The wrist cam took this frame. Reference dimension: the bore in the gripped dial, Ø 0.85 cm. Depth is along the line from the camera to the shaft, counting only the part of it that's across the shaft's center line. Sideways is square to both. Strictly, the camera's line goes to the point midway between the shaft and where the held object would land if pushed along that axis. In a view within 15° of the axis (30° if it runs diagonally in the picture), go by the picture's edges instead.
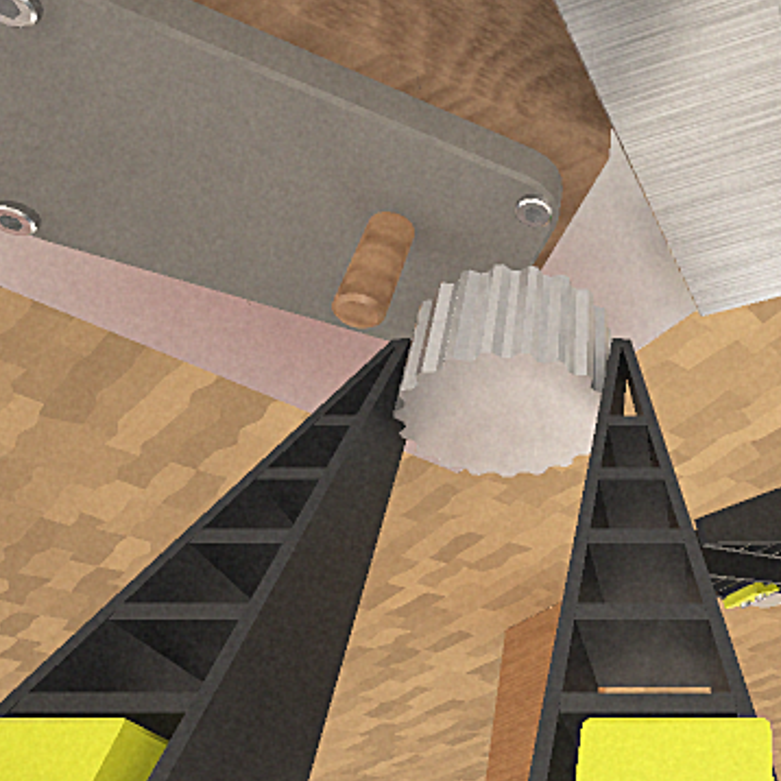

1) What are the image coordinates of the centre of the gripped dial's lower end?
[516, 333]
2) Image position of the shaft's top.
[357, 315]
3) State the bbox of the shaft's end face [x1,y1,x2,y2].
[335, 301, 378, 328]
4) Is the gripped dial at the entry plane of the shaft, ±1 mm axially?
yes
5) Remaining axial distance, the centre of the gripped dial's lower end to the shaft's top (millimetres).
1.0 mm
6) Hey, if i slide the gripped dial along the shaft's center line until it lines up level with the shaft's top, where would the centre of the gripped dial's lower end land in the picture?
[516, 329]
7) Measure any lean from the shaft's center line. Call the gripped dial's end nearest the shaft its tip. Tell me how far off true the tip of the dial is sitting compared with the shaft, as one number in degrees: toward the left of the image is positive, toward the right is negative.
2.7°
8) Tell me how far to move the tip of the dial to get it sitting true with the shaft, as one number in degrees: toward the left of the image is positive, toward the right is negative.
-2.7°
